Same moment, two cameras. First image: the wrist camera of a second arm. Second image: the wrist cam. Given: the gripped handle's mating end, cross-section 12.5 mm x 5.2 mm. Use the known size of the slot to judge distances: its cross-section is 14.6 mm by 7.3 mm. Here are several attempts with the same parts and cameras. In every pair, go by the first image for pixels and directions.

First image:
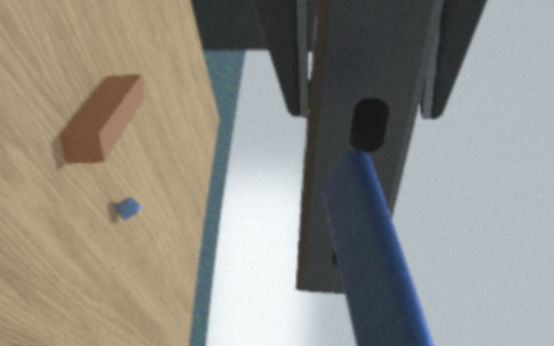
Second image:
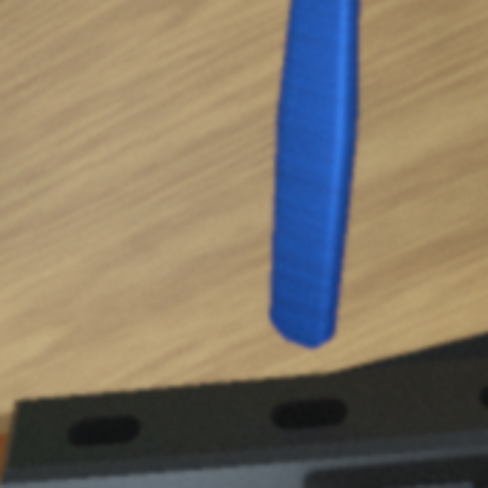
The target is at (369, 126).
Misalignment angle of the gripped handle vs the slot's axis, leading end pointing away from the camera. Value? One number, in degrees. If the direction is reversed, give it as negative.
6
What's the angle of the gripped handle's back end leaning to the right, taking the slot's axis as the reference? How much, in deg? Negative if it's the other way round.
9
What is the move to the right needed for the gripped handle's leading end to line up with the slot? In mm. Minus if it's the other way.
5.5
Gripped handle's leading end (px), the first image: (342, 166)

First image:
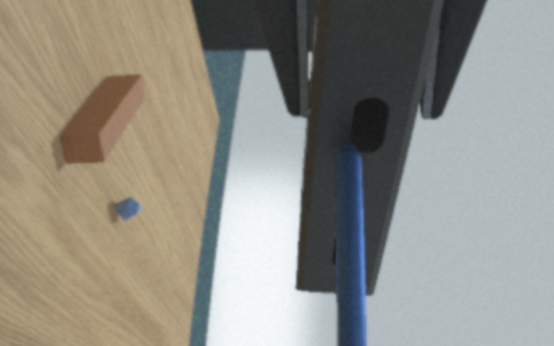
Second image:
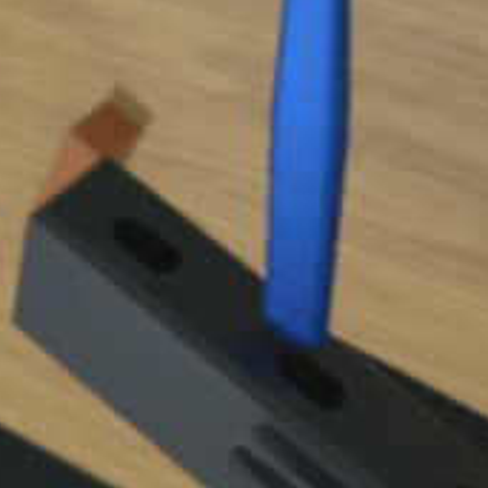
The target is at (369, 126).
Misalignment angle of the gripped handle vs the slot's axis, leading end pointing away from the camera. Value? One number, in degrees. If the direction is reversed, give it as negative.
-17
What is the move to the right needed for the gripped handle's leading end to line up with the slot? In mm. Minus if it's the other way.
4.8
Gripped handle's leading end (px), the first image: (347, 153)

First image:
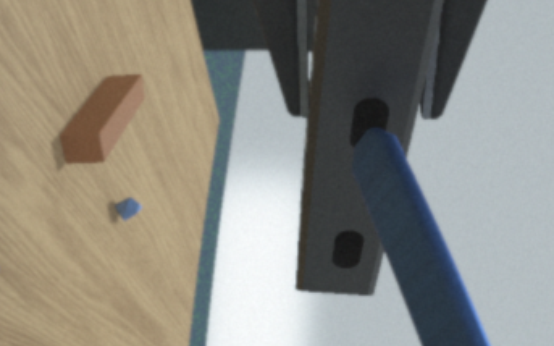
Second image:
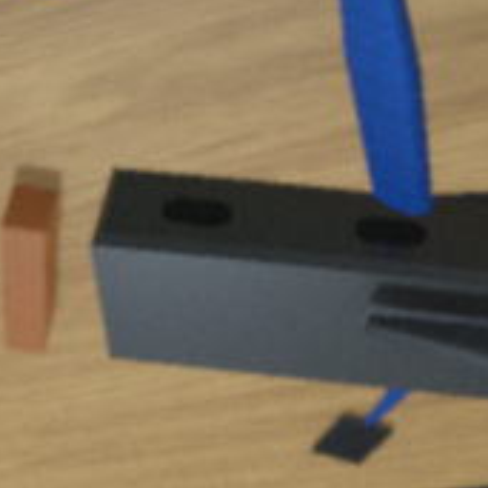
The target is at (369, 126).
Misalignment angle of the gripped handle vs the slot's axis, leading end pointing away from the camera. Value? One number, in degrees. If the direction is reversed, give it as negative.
-13
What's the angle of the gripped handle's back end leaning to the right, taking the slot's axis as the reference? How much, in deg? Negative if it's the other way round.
16
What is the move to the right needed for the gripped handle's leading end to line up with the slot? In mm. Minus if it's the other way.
0.6
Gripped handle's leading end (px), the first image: (366, 140)

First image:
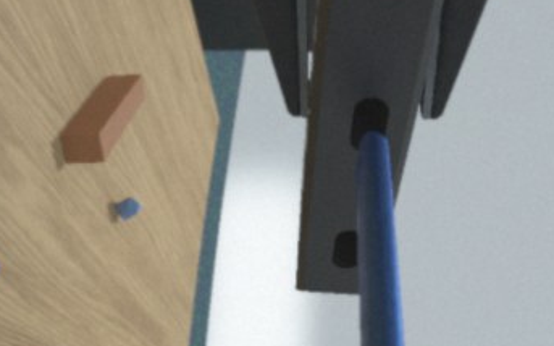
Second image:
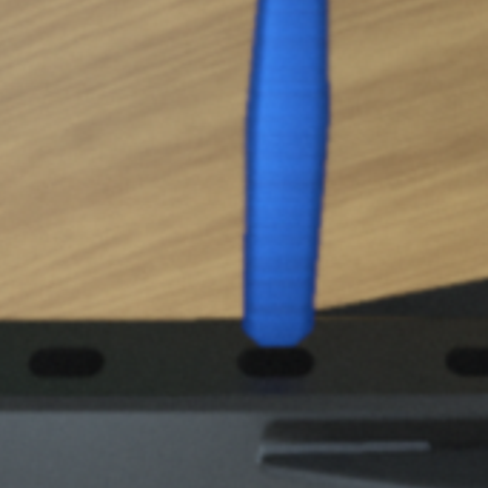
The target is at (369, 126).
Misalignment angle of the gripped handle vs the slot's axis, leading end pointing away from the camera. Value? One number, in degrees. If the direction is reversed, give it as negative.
0
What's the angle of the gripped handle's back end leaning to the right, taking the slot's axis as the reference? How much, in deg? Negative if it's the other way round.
0
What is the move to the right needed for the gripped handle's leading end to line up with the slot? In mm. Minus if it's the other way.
0.0
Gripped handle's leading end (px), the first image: (370, 145)

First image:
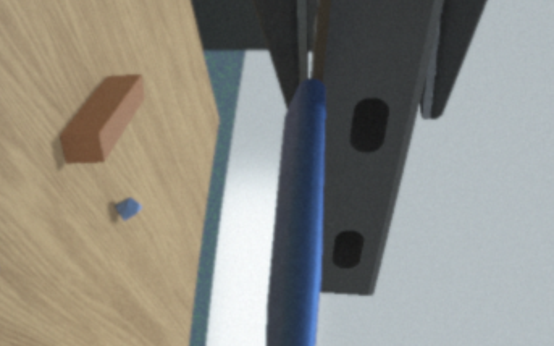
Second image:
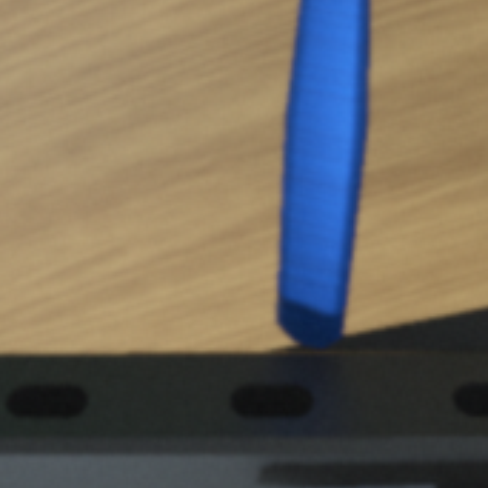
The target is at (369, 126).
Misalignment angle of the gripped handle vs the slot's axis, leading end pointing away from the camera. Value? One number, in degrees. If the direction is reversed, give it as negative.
0
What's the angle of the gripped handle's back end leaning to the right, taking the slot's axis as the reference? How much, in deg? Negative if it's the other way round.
0
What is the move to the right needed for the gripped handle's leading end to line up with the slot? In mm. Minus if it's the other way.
12.8
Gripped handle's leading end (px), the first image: (305, 93)

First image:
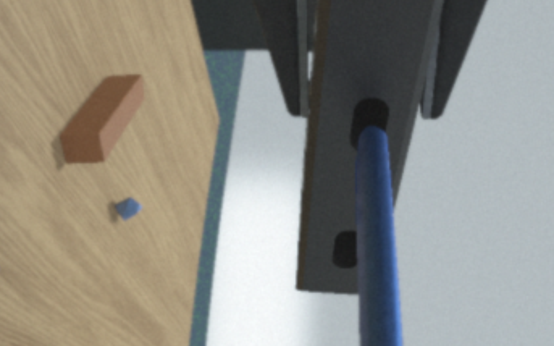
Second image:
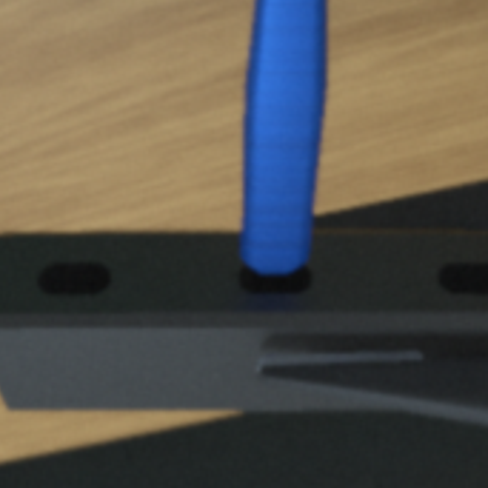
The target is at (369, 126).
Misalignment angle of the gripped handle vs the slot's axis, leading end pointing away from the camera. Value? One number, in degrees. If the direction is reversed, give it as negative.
0
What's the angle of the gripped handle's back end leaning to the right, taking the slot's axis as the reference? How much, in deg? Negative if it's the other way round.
0
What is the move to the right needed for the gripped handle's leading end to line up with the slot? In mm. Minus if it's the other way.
0.1
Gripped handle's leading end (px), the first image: (369, 140)
